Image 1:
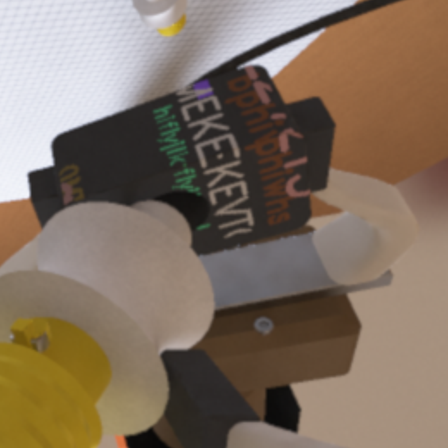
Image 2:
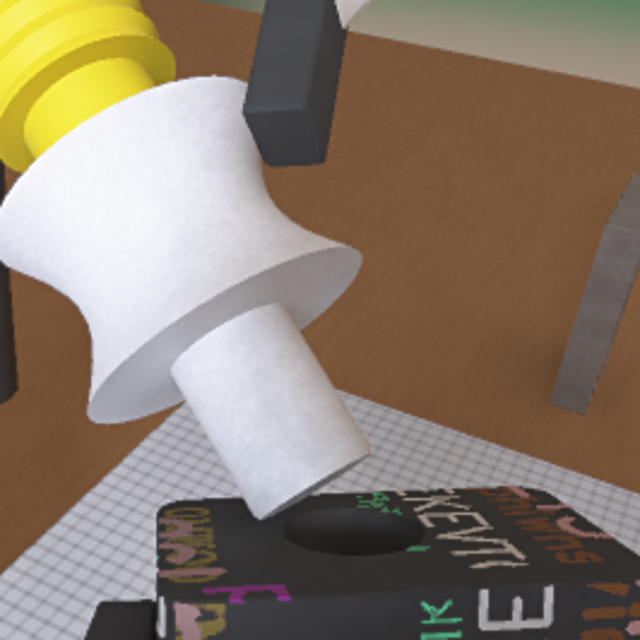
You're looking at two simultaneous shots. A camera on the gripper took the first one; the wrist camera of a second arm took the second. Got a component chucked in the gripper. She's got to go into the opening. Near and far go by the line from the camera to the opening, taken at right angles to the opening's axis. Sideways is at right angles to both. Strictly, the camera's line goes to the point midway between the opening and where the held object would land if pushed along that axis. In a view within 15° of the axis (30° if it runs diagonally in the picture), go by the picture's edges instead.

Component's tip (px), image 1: (156, 230)
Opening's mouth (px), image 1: (172, 216)
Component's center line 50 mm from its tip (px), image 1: (45, 383)
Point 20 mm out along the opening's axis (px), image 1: (194, 289)
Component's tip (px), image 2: (315, 487)
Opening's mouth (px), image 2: (352, 530)
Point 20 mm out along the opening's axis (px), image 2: (354, 355)
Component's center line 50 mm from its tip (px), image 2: (105, 137)
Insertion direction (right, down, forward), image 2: [0.01, 0.98, 0.21]
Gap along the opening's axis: 4.5 mm
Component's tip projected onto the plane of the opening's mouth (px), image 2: (315, 524)
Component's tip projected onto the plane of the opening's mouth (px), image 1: (152, 215)
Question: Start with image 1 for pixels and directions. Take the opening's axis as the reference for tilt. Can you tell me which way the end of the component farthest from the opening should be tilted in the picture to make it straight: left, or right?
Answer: Right
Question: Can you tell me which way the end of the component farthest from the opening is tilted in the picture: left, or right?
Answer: Left
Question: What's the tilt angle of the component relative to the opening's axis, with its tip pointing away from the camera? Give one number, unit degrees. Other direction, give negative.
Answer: 24.2
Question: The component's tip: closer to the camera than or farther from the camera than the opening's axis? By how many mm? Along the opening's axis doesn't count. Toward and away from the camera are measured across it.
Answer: Closer, 2.3 mm
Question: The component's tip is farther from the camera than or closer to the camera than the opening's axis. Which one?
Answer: Closer
